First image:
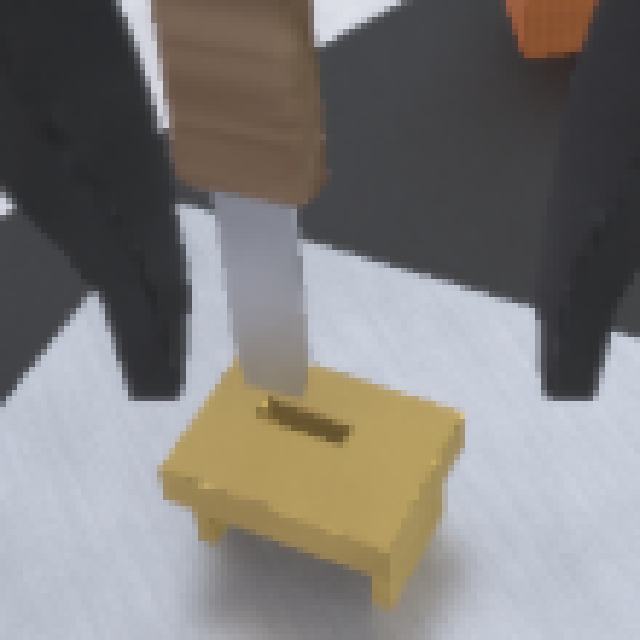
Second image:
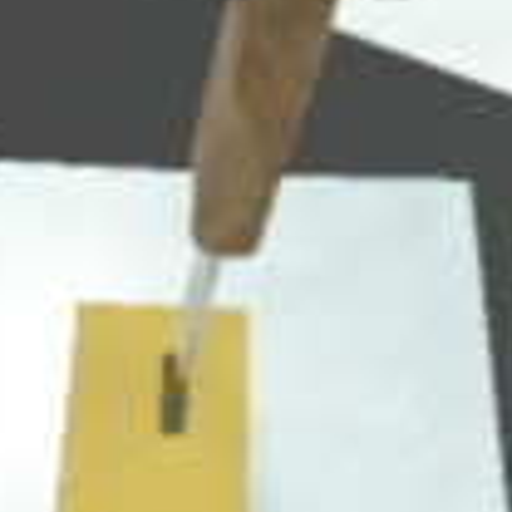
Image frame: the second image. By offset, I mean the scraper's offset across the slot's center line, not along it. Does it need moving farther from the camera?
No.
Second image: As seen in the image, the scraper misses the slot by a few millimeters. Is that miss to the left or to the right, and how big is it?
To the right, 1.2 mm
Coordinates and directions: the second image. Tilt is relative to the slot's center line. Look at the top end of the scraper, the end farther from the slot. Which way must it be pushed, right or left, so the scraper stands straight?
Left
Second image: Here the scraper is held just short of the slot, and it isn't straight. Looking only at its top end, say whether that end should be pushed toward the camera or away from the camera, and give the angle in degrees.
Toward the camera, 4°
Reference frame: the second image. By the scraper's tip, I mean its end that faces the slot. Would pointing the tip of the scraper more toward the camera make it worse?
Yes
